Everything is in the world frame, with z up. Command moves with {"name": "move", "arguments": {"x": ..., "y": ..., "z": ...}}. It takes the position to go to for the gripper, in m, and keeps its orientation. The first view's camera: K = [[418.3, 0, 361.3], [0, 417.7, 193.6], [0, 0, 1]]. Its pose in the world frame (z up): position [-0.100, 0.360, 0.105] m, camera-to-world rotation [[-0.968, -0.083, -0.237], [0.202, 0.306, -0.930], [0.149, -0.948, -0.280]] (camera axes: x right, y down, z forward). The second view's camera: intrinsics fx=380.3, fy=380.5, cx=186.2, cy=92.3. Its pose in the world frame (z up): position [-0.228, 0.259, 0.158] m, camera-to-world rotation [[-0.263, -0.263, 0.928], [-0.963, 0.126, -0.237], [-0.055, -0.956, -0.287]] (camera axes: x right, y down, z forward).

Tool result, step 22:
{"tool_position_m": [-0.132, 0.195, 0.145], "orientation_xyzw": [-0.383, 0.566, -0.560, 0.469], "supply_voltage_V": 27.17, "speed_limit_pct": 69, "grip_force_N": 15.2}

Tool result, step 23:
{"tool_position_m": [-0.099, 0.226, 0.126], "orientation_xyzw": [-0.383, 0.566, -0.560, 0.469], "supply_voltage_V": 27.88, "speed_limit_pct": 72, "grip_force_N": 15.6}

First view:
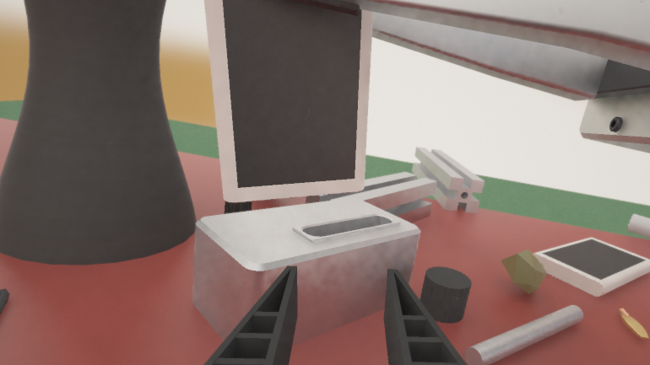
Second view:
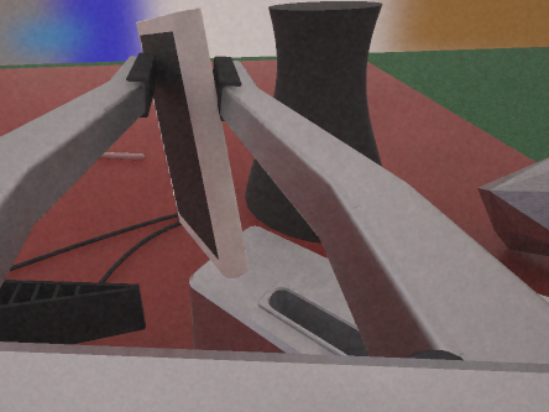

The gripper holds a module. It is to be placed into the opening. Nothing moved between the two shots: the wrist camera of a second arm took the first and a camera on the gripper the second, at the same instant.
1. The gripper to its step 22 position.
{"name": "move", "arguments": {"x": -0.132, "y": 0.195, "z": 0.145}}

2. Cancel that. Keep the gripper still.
{"name": "move", "arguments": {"x": -0.099, "y": 0.226, "z": 0.126}}
